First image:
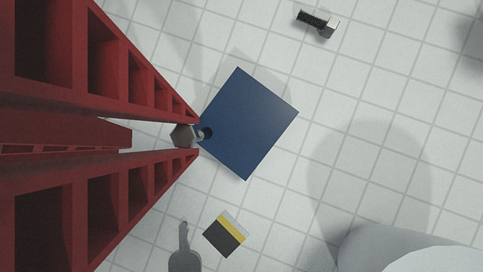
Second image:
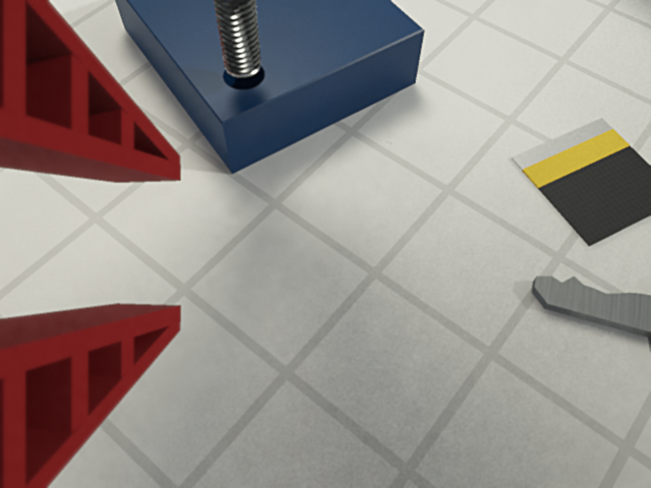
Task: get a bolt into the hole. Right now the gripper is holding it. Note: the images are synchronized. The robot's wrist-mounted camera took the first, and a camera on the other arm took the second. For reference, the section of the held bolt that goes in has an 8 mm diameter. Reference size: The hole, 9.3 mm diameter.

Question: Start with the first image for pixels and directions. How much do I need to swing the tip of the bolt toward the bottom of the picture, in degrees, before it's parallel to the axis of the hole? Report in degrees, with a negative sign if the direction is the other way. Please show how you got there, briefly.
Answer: Tip at (198, 135)
20 mm back along its center line: (188, 135)
If it were straight, that would be at (187, 135)
The difference has a component of 0.1 px toward the bottom of the picture
At about 1.78 px/mm, that's 0.1 / 1.78 = 0.1 mm
Its rear end leans asin(0.1 / 20) = 0° that way
Answer: 0

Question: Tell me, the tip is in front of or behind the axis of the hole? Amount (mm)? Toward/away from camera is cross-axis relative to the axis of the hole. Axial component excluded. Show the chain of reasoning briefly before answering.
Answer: The first image: tip at (198, 135), hole at (206, 133)
The second image: tip at (242, 65), hole at (244, 74)
Let g be the gap along the axis, d the offset away from the first image's camera, and s the offset downward in the first image
s ≈ 2.1 mm
In the first image it looks 4.9 mm out along the axis: 0.27 g + 0.96 d - 0.03 s = 4.9
In the second image it looks 1.9 mm out along the axis: 0.74 g - 0.58 d - 0.34 s = 1.9
Solving: g = 6.2 mm, d = 3.4 mm
Answer: 3.4 mm behind

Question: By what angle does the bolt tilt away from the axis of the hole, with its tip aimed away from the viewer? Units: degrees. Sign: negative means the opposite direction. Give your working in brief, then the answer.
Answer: If it were straight, the bolt would be seen about 18° from end-on
It's seen about 16° from end-on
Its rear end leans 18 - 16 = 2° toward the viewer, so its tip points away from the viewer
Answer: 2

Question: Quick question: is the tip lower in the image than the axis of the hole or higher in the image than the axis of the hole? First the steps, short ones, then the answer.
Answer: Tip at (198, 135), hole at (206, 133)
Gap along the axis ≈ 6.2 mm
Pushed straight in, it lands at (201, 135)
Its miss has a component of 2.9 px toward the bottom of the picture
Scale that way ≈ 1.4 px/mm
Offset = 2.9 / 1.4 = 2.1 mm
Answer: lower

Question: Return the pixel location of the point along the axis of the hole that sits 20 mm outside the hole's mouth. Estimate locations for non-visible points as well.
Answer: (197, 132)

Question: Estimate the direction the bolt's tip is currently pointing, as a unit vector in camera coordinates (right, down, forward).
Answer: [0.03, 0.00, 1.00]

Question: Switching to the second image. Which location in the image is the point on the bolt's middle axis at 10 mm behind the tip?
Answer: (237, 23)

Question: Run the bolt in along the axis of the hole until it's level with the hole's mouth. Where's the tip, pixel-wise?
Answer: (246, 87)

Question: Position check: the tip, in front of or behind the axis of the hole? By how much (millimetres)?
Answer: 4.0 mm in front
